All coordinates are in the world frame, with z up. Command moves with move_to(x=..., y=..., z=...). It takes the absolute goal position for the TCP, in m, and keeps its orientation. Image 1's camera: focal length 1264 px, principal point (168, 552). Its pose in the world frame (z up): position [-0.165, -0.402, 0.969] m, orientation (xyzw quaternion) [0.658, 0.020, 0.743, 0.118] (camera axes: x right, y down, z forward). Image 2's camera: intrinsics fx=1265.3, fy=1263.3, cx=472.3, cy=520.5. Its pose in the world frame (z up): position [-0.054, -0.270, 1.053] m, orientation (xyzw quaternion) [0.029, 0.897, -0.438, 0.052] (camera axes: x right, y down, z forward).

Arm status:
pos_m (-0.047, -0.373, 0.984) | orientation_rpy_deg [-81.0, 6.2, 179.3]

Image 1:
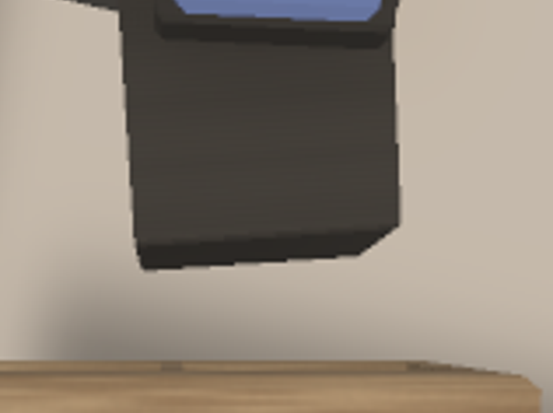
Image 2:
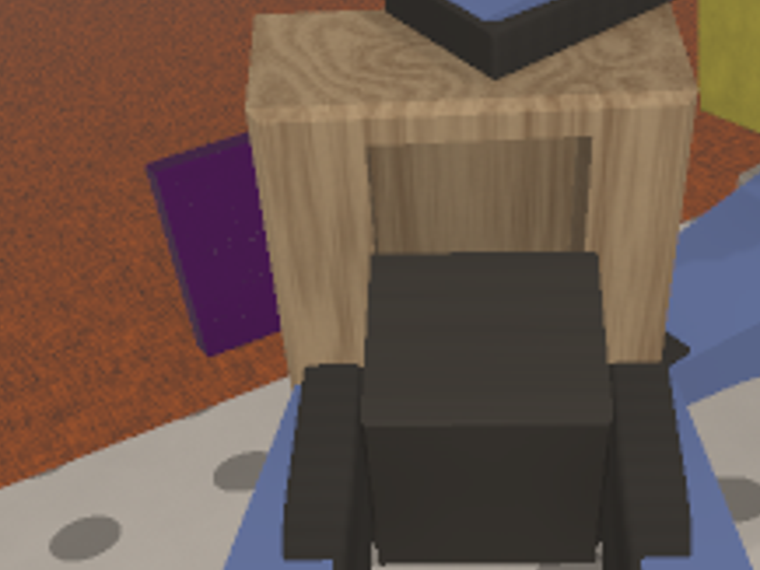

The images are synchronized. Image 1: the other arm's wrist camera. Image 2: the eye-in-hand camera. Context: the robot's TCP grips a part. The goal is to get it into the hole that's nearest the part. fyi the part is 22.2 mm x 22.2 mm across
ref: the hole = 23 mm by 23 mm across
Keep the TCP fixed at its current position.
move_to(x=-0.047, y=-0.373, z=0.984)
